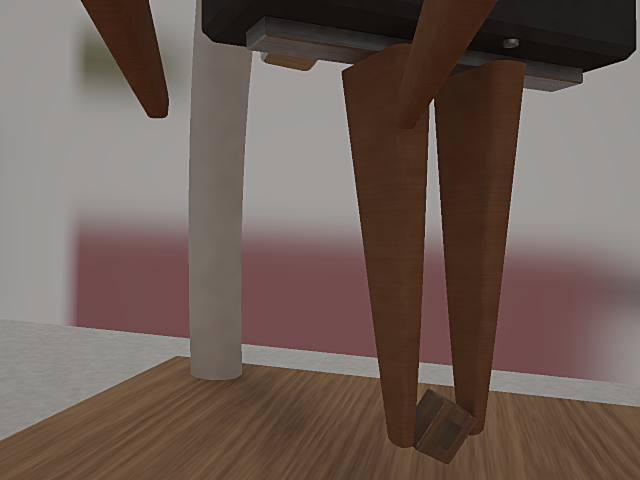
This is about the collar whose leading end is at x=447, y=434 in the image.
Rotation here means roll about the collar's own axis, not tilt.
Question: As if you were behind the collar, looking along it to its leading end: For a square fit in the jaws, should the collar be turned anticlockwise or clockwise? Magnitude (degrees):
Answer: 29.9° clockwise
